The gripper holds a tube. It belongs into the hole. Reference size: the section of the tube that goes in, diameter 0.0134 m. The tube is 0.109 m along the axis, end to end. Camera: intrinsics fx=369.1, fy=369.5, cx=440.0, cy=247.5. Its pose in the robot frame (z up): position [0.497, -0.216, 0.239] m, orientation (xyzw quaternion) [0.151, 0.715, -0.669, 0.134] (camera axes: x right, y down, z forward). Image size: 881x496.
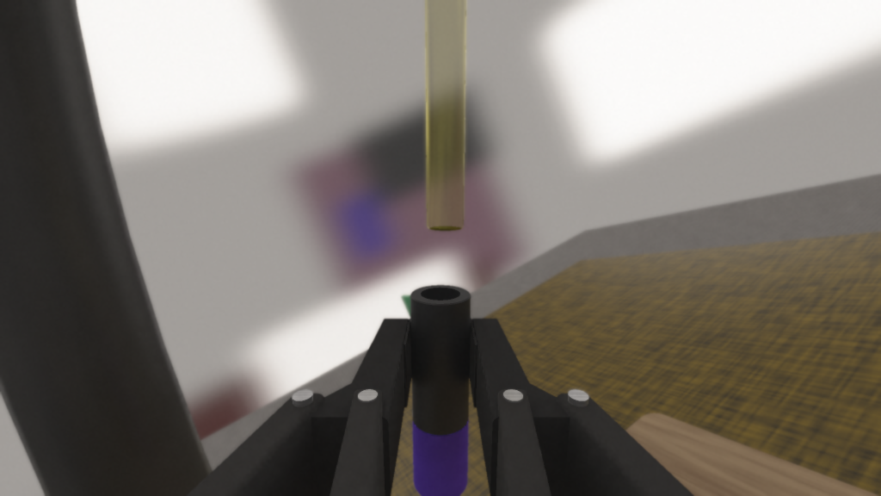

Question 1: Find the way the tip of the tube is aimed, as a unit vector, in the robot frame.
[0.38, -0.15, -0.91]

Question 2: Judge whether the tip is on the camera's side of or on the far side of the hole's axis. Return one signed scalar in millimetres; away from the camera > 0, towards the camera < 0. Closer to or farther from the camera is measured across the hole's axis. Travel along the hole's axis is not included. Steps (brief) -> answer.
Tip at [445, 228], hole at [440, 293]
Gap along the axis ≈ 23.0 mm
Pushed straight in, it lands at [445, 289]
Its miss has a component of 4.3 px away from the camera
Scale that way ≈ 0.87 px/mm
Offset = 4.3 / 0.87 = 4.9 mm
Final answer: +4.9

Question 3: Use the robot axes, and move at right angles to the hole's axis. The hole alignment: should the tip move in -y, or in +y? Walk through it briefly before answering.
Move right ≈ -1.7 mm, along [-0.92, 0.04, -0.39]
Move away from the camera ≈ -4.9 mm, along [-0.10, -0.99, 0.12]
y: -1.7 × 0.04 + -4.9 × -0.99 = 4.8 mm
Final answer: +y

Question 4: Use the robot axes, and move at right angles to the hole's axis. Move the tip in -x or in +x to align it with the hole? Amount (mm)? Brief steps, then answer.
Move right ≈ -1.7 mm, along [-0.92, 0.04, -0.39]
Move away from the camera ≈ -4.9 mm, along [-0.10, -0.99, 0.12]
x: -1.7 × -0.92 + -4.9 × -0.1 = 2.1 mm
Final answer: +x, 2.1 mm

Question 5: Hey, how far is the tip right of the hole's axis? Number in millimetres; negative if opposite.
+1.7

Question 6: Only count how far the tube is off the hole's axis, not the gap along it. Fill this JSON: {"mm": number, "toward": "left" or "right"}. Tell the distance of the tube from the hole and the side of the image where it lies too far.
{"mm": 1.7, "toward": "right"}
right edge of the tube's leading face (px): [461, 228]
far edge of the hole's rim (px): [440, 287]
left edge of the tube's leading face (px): [428, 228]
